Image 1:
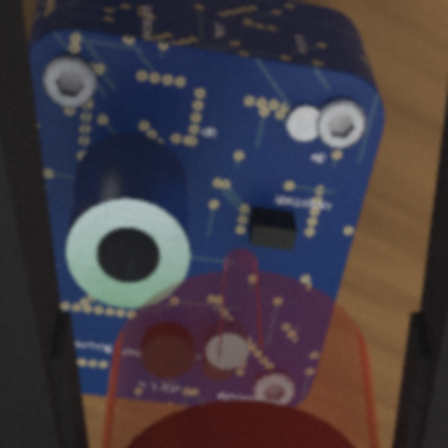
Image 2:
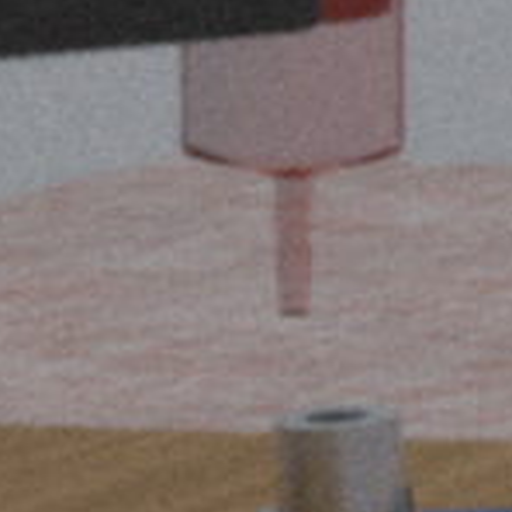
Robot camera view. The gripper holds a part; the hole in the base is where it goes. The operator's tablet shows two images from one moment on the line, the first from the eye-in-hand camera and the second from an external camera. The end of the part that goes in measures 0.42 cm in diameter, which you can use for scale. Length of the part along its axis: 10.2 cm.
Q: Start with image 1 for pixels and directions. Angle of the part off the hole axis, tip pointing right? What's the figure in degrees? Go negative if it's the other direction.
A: 3

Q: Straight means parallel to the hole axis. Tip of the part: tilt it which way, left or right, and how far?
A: 3° to the left

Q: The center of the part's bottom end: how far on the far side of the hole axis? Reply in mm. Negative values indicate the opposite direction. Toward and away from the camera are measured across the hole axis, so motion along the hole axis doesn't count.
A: -4.5

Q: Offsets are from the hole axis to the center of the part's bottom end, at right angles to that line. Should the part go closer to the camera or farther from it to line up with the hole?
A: Farther

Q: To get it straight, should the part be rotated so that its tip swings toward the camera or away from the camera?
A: Away from the camera

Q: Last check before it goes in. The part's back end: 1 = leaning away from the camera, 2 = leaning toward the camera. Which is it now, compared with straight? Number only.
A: 1
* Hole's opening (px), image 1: (128, 255)
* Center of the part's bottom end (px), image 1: (240, 262)
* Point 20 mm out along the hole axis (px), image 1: (123, 361)
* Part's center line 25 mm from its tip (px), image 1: (240, 428)
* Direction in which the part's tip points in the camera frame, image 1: [0.00, -0.74, 0.67]
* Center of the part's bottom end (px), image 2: (294, 313)
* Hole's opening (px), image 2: (336, 416)
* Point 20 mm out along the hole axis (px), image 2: (323, 230)
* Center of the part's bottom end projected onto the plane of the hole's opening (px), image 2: (300, 399)
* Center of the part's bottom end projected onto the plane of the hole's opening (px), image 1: (236, 217)
